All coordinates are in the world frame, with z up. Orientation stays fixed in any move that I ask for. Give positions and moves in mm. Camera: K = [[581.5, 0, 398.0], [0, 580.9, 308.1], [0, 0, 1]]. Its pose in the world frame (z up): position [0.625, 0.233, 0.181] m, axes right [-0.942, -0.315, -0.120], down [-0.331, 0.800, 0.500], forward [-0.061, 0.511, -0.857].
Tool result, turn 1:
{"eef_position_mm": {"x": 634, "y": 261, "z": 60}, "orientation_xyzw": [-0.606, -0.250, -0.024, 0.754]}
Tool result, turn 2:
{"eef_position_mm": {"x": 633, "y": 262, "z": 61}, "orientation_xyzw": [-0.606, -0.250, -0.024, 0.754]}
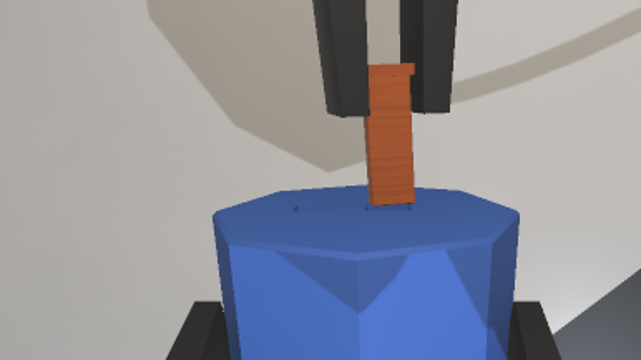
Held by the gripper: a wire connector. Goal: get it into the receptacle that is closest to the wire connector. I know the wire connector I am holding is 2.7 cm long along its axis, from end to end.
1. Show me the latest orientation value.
[-0.606, -0.250, -0.024, 0.754]
